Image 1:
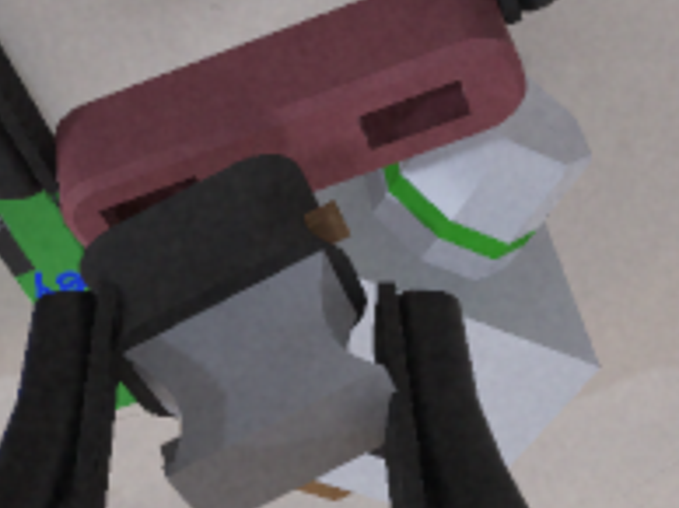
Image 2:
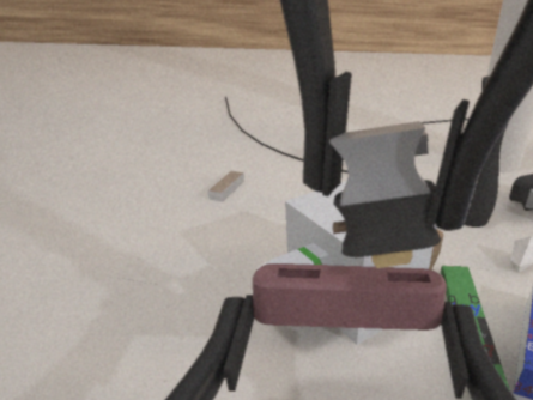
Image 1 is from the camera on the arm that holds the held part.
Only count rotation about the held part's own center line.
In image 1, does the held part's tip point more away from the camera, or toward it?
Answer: away
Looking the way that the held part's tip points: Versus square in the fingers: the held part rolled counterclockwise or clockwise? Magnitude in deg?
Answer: counterclockwise, 20.5 degrees
